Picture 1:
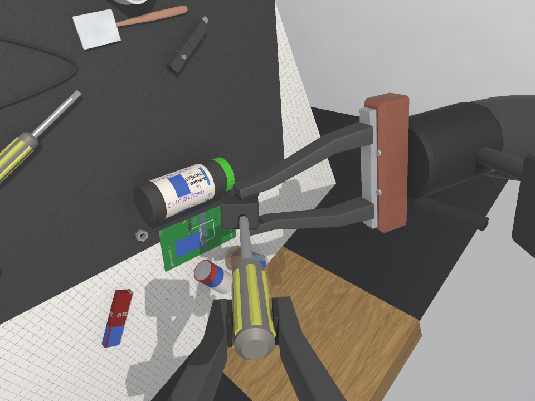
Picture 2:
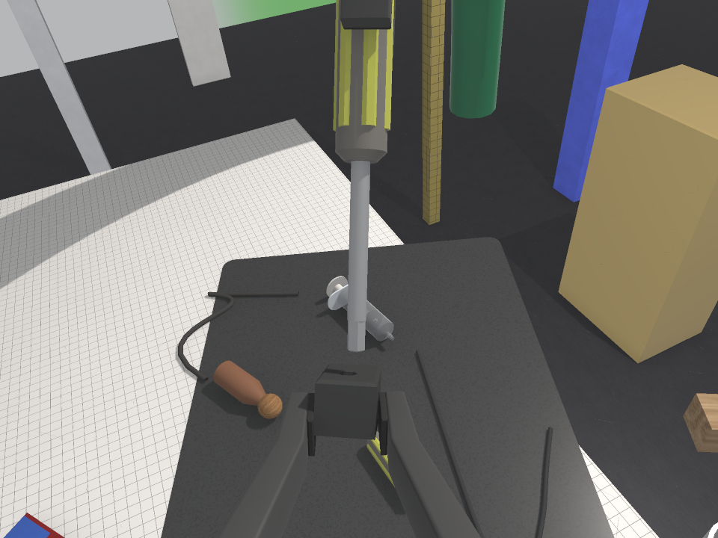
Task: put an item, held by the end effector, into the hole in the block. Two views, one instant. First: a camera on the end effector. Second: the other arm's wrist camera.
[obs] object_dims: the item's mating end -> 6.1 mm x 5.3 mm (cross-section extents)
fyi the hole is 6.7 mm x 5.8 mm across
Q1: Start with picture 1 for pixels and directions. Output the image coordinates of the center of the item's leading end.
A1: x=243, y=219
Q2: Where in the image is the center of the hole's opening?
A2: x=242, y=218
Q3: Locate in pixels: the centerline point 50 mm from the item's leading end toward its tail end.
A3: x=246, y=258
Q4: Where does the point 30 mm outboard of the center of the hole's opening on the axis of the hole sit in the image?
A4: x=242, y=238
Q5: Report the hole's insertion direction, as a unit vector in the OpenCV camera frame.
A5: [-0.05, -0.37, 0.93]
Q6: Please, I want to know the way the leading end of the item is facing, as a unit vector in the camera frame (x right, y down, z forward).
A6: [-0.09, -0.37, 0.92]
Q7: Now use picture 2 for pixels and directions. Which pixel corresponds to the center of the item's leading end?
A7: x=355, y=350
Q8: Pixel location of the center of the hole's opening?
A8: x=347, y=373
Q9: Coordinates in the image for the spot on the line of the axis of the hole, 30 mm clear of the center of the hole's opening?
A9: x=350, y=281
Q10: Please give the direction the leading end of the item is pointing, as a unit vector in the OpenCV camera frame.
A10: [-0.03, 1.00, 0.06]
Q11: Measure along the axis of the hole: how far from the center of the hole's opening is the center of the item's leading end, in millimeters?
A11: 7.8 mm
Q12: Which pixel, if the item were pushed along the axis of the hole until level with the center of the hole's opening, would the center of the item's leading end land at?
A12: x=355, y=374
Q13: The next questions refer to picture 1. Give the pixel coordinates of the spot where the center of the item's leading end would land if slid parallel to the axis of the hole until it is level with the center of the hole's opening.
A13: x=243, y=214
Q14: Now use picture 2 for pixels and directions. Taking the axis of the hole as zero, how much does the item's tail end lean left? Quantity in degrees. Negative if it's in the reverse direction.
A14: 1
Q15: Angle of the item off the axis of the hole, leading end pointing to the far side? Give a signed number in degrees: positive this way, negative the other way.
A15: 2
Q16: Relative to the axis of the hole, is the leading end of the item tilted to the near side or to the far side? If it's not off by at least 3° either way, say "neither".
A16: neither
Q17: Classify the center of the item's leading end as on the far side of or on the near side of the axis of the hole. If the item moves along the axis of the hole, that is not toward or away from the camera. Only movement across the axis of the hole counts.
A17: near side
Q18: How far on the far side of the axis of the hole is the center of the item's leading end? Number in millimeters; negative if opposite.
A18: -1.2
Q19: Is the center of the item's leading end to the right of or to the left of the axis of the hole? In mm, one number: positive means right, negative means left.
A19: 2.5
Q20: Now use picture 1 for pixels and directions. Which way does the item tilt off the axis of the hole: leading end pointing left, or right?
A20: left
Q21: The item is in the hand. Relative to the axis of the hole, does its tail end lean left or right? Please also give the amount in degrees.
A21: right, 2°
